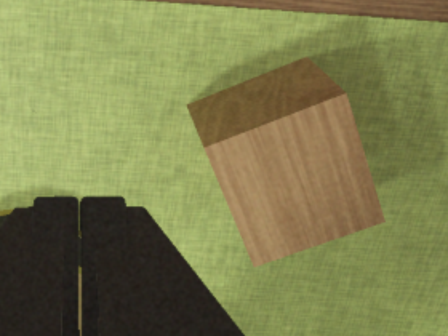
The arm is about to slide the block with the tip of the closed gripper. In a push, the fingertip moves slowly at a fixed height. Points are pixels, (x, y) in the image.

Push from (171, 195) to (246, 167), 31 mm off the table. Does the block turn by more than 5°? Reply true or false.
true

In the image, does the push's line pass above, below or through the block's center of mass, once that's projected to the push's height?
Above it

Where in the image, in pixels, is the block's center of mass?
(280, 160)
